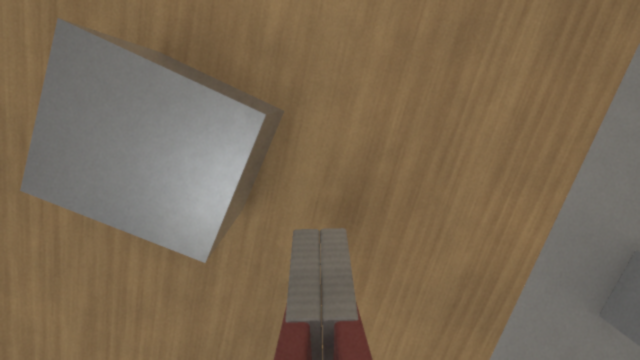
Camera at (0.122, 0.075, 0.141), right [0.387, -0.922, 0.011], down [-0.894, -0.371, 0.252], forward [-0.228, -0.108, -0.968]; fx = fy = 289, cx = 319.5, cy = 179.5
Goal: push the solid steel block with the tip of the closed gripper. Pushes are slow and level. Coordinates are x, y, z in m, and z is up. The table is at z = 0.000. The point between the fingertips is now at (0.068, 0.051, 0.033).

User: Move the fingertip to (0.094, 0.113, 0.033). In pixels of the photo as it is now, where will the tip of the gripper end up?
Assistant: (192, 136)

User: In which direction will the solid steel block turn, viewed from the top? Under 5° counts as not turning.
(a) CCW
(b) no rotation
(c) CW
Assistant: a

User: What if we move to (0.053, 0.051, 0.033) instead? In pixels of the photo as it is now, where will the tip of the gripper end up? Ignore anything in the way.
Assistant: (306, 281)

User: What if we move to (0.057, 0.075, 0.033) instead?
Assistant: (254, 254)
